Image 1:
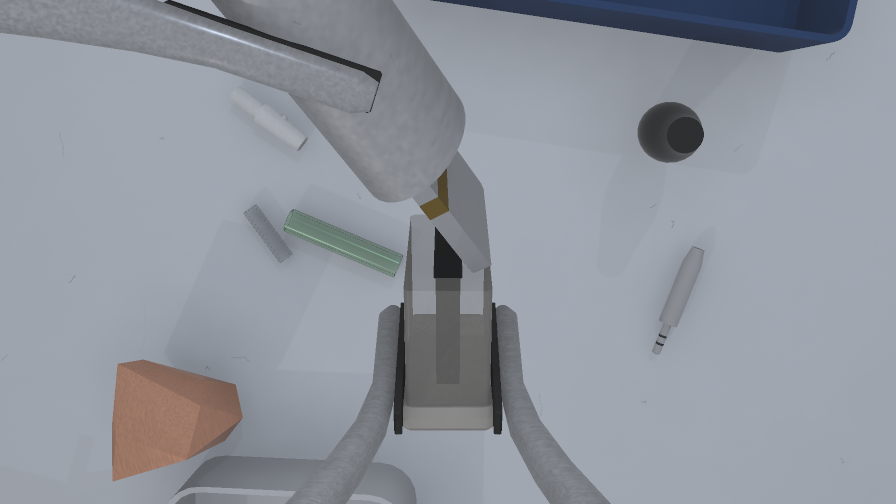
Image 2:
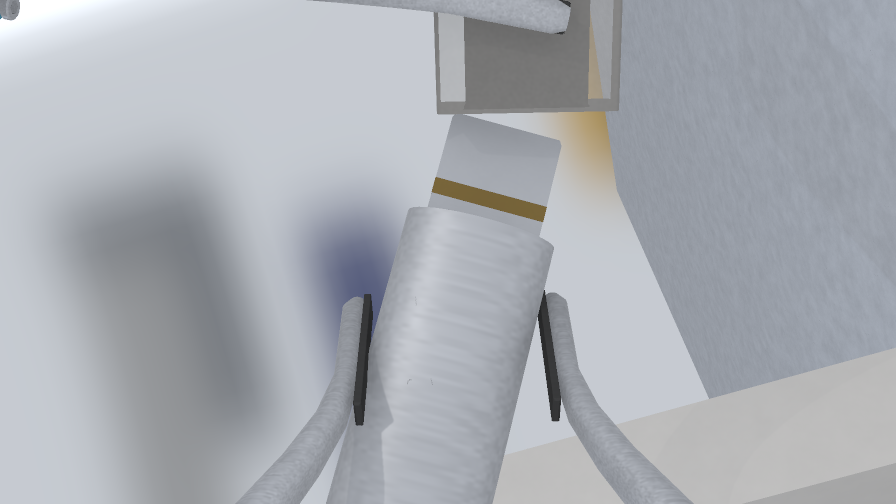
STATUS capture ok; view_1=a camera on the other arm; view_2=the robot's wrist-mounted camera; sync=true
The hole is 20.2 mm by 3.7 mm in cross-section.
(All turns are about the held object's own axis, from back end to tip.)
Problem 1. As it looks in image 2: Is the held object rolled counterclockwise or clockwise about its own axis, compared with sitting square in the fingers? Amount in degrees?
Clockwise, 4 deg
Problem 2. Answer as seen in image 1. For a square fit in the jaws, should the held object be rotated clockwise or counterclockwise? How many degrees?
Counterclockwise, 4 deg
